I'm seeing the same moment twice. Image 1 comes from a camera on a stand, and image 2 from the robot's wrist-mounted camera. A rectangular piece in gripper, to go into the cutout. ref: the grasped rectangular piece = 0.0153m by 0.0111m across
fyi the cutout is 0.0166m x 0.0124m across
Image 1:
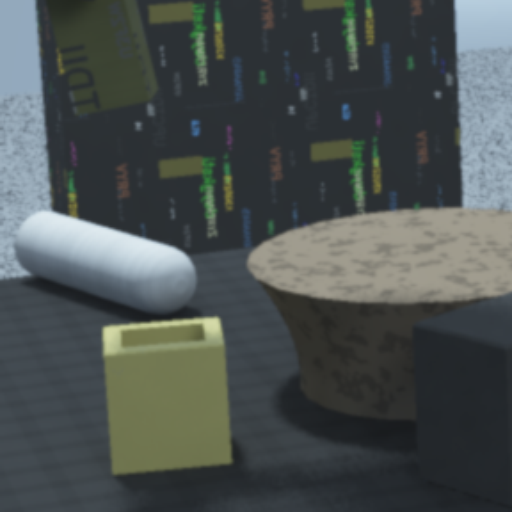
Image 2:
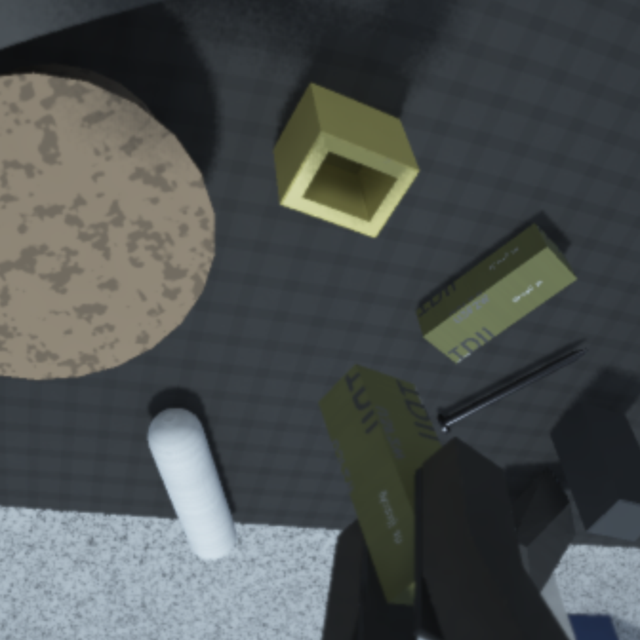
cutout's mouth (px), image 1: (162, 335)
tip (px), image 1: (117, 102)
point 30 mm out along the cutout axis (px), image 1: (153, 189)
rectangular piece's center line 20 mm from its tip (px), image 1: (93, 7)
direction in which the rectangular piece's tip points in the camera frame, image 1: [0.20, 0.95, 0.22]
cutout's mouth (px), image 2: (349, 187)
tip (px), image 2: (367, 393)
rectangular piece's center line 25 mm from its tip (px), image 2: (409, 503)
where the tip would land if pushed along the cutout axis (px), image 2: (338, 252)
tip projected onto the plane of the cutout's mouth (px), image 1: (132, 315)
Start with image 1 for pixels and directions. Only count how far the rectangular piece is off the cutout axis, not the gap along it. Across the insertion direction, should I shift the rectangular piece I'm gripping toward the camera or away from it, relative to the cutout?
I should shift it toward the camera.
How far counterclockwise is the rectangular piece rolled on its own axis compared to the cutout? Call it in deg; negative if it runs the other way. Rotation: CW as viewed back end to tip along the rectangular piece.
-10.8
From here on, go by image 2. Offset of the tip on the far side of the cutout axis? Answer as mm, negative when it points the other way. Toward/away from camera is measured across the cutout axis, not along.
16
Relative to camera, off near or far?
Far
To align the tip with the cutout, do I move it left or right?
right
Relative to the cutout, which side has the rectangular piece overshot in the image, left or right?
Left
